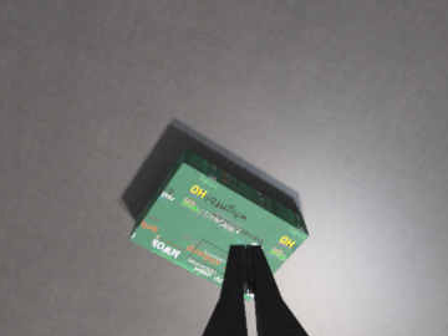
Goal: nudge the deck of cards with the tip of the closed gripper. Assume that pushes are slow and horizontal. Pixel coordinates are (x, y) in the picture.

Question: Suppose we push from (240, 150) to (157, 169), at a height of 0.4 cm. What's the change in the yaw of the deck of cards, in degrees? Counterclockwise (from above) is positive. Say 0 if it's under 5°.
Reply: 21
